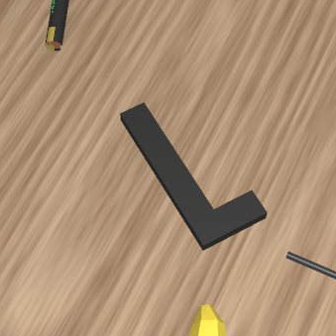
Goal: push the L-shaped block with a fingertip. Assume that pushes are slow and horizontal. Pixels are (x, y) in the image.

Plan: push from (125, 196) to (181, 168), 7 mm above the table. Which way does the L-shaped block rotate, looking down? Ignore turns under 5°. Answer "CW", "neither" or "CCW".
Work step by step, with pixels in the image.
In the image, it goes mostly right.
The center of mass is at (185, 181).
The push's line passes above the center of mass.
Pushing right, above the center of mass, turns it clockwise.
Answer: CW
